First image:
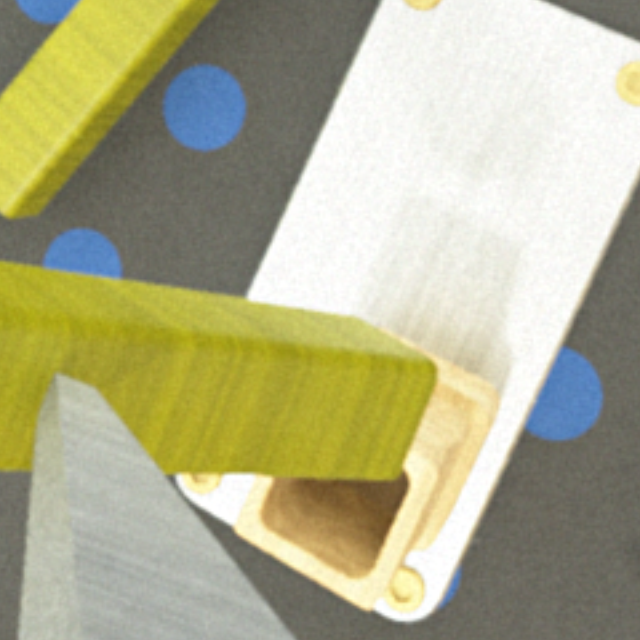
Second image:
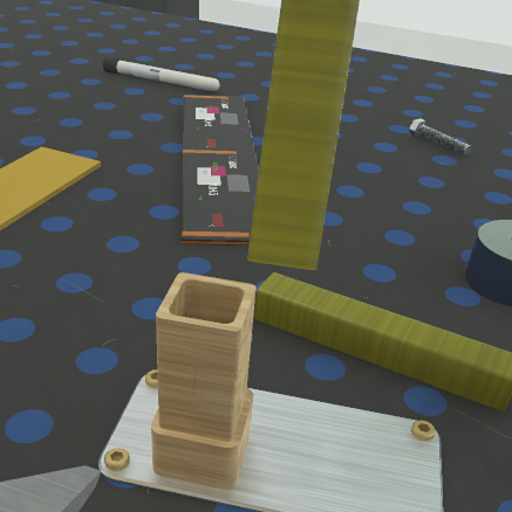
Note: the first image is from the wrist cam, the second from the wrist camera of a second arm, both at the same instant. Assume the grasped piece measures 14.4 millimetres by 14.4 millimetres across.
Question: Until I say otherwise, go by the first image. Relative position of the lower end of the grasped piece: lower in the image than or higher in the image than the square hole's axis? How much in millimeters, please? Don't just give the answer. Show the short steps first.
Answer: Tip at (369, 395), square hole at (333, 499)
Gap along the axis ≈ 13.3 mm
Pushed straight in, it lands at (389, 378)
Its miss has a component of 124.5 px toward the top of the picture
Scale that way ≈ 8.5 px/mm
Offset = 124.5 / 8.5 = 14.6 mm
Final answer: higher, 14.6 mm
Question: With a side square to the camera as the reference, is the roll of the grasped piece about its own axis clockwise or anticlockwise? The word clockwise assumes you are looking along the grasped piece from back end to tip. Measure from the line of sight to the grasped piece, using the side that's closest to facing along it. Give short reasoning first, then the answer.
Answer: Across its tip, its midline runs from (345, 454) to (393, 336)
Square to the camera, that would run from (366, 462) to (372, 330)
So it's rolled about 23° clockwise
Final answer: clockwise
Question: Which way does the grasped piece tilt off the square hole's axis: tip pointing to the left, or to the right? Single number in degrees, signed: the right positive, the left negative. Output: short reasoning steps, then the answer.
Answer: Tip at (369, 395)
50 mm back along its center line: (67, 368)
If it were straight, that would be at (260, 487)
The difference has a component of 208.7 px to the left
At about 10.92 px/mm, that's 208.7 / 10.92 = 19.1 mm
Its back end leans asin(19.1 / 50) = 22° that way, so its tip points to the right
Final answer: 22
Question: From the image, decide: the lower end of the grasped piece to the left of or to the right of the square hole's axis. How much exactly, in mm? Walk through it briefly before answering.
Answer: Tip at (369, 395), square hole at (333, 499)
Gap along the axis ≈ 13.3 mm
Pushed straight in, it lands at (389, 378)
Its miss has a component of 58.1 px to the right
Scale that way ≈ 8.29 px/mm
Offset = 58.1 / 8.29 = 7.0 mm
Final answer: right, 7.0 mm
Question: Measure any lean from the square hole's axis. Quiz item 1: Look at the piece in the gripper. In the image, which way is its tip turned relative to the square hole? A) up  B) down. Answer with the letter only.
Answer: B
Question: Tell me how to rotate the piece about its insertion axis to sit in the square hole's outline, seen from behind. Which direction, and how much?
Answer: Clockwise, 3 degrees
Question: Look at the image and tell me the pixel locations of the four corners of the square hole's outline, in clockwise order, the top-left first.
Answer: (303, 412), (417, 474), (364, 587), (253, 522)
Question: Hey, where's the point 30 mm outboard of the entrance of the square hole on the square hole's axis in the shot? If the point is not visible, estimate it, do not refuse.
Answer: (274, 560)
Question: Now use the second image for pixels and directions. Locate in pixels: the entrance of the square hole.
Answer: (207, 300)
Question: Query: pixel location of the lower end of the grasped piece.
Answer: (283, 262)
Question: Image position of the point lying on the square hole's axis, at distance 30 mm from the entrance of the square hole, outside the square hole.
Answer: (212, 177)
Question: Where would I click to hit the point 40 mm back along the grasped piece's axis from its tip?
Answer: (312, 61)
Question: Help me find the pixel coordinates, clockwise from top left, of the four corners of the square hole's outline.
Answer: (185, 277), (246, 288), (232, 324), (166, 313)
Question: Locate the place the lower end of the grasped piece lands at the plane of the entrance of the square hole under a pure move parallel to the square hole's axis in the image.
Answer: (277, 312)
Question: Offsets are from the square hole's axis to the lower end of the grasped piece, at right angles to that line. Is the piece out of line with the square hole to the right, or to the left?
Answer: right
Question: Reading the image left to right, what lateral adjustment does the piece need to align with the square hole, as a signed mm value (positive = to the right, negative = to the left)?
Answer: -16.0 mm
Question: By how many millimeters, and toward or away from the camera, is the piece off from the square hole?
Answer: 2.7 mm toward the camera.
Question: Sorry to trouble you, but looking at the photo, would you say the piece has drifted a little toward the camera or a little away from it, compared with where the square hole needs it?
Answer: toward
